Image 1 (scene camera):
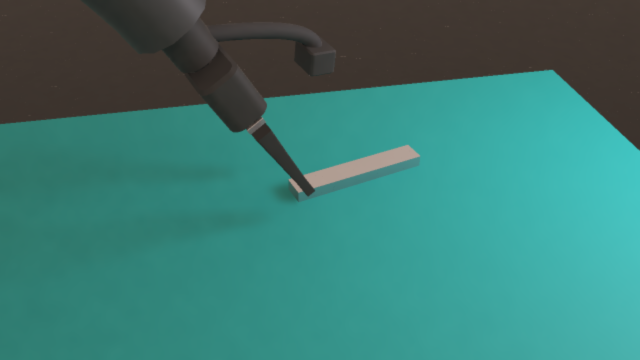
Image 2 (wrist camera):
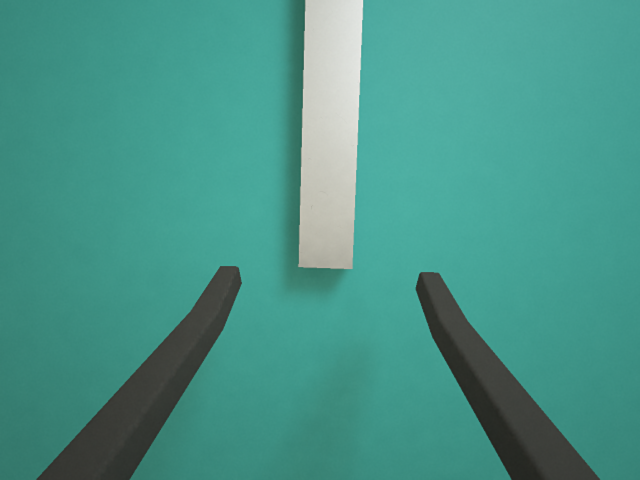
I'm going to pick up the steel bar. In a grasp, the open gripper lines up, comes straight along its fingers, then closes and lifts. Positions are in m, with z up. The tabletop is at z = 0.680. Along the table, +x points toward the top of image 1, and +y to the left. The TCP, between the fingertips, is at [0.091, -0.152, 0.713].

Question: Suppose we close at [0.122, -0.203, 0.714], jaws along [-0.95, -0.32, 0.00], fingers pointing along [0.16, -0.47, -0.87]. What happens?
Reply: The fingers miss it, and close on air.
